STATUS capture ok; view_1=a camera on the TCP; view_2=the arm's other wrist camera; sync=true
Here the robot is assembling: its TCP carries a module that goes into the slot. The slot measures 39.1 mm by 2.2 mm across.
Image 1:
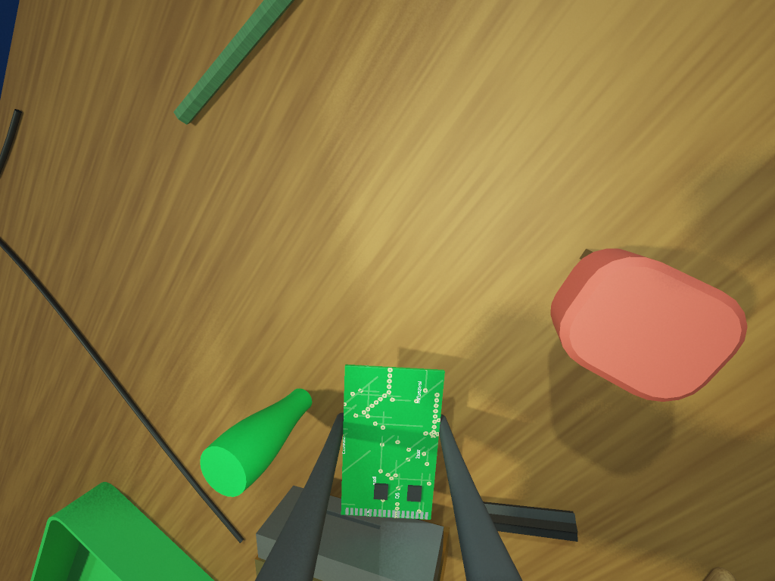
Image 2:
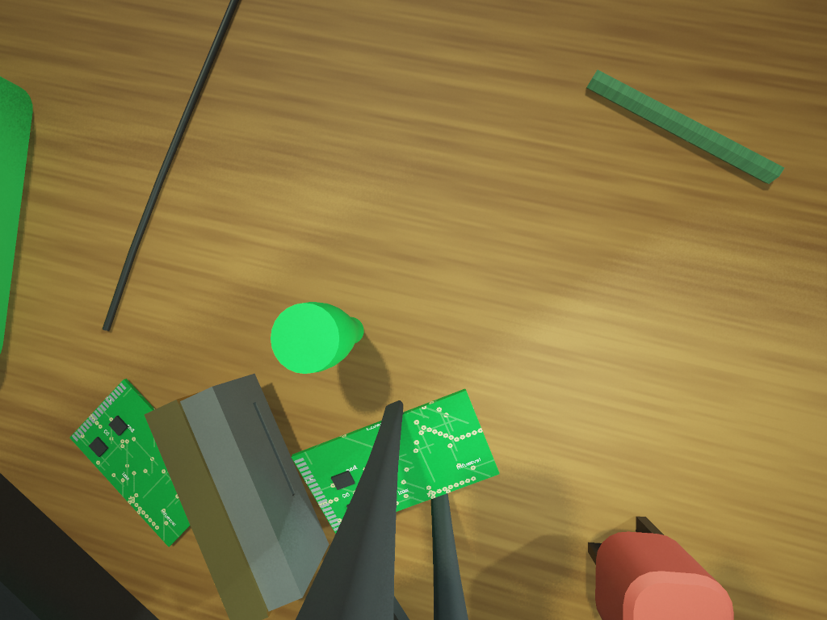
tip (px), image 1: (385, 516)
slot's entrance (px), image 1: (339, 515)
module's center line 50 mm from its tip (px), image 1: (392, 412)
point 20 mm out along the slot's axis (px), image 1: (338, 478)
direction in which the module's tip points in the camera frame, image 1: [-0.05, 0.97, 0.23]
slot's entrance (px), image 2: (274, 448)
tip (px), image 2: (314, 495)
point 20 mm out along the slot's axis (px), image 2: (319, 428)
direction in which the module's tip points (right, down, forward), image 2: [-0.93, 0.37, 0.06]
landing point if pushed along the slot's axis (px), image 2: (296, 503)
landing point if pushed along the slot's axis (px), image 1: (385, 530)
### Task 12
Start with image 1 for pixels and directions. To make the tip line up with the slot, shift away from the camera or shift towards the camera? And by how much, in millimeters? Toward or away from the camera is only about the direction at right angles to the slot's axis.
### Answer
away, 9.8 mm
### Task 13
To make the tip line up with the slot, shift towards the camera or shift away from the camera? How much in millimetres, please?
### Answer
away, 9.8 mm
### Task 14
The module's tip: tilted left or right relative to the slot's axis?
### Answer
left
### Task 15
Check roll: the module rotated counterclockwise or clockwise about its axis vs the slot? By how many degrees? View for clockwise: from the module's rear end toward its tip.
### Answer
counterclockwise, 17 degrees
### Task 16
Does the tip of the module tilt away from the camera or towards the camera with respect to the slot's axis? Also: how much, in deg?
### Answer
away, 1 degree
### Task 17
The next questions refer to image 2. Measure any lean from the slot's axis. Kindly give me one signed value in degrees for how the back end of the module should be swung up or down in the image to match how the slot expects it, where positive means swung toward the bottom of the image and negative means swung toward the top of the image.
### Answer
-3°
